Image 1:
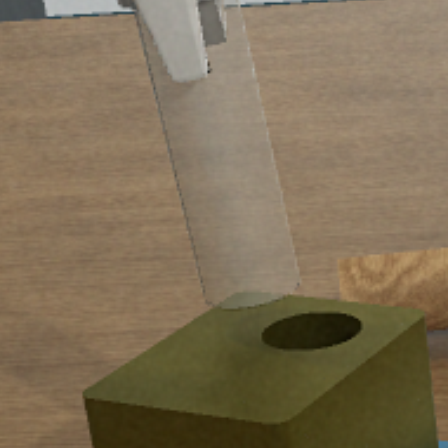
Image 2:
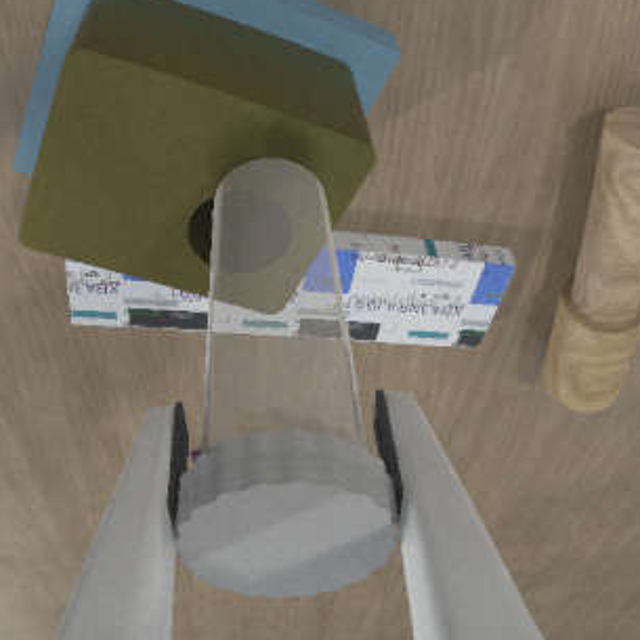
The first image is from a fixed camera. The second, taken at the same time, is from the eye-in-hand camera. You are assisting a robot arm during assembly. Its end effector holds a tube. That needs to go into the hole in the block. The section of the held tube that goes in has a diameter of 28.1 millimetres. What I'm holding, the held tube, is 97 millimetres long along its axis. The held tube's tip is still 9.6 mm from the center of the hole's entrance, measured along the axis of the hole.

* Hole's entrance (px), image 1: (311, 330)
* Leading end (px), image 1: (253, 292)
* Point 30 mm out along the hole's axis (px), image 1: (298, 231)
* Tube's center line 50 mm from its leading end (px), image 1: (214, 125)
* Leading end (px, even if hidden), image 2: (270, 205)
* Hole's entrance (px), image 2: (239, 233)
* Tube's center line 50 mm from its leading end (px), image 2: (278, 341)
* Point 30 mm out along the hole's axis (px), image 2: (240, 311)
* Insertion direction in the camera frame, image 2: [0.02, -0.76, 0.65]
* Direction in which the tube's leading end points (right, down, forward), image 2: [0.02, -0.70, 0.71]
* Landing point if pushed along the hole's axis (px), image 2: (268, 183)
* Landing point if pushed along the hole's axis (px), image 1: (257, 323)
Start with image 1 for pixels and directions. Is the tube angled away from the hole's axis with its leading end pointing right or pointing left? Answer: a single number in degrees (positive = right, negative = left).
5
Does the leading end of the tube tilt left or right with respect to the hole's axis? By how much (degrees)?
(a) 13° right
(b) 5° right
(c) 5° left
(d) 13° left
b
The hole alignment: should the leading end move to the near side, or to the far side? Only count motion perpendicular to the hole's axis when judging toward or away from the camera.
Near side
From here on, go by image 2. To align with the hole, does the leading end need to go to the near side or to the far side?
Far side
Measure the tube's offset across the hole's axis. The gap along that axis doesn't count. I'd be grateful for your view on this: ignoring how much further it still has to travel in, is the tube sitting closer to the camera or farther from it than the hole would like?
closer
